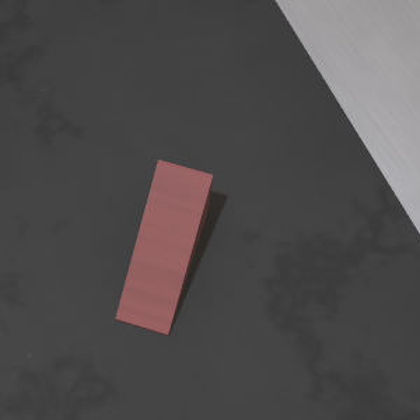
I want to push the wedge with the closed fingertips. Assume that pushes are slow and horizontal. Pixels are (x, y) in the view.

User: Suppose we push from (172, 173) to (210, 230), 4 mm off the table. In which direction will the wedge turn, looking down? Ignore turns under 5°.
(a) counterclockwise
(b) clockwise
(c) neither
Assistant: b
